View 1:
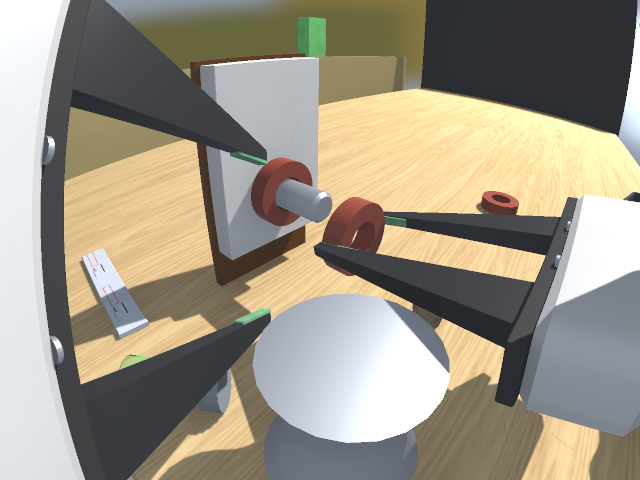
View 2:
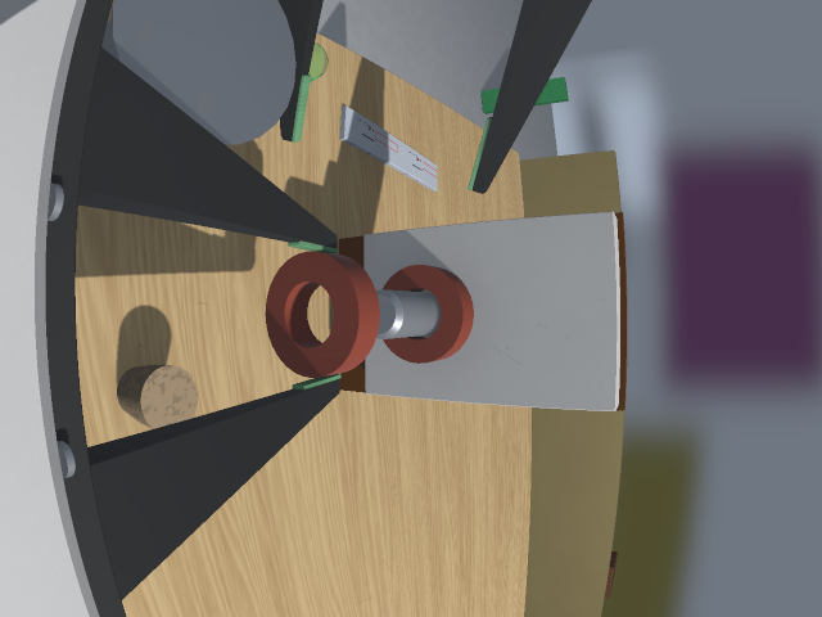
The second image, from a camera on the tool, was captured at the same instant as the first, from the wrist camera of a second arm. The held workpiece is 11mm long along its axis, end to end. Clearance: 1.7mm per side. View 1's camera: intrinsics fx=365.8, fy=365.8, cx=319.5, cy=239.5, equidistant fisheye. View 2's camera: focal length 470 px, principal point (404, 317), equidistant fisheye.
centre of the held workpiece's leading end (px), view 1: (346, 232)
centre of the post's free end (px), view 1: (323, 208)
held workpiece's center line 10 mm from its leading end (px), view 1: (361, 239)
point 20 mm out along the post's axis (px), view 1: (352, 220)
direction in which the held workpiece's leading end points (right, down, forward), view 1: [-0.74, -0.35, 0.57]
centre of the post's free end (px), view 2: (379, 314)
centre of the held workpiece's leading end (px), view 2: (330, 313)
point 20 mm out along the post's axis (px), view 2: (344, 314)
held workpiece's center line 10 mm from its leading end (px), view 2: (310, 314)
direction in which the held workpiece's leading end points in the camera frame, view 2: [0.51, -0.03, 0.86]
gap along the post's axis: 16.5 mm
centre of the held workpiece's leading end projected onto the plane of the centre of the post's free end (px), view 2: (359, 313)
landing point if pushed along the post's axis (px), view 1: (323, 222)
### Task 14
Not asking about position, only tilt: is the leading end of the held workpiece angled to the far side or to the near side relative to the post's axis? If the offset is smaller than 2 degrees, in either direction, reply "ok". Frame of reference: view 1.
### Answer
ok
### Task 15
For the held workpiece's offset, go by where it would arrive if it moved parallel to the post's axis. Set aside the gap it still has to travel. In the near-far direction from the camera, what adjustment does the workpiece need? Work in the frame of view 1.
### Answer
Move it nearer the camera.
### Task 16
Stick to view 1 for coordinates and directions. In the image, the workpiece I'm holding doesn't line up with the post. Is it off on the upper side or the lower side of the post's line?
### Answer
lower
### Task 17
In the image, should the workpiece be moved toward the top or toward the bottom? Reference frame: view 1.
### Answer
Top
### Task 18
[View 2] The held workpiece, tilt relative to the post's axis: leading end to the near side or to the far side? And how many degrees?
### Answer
0 degrees
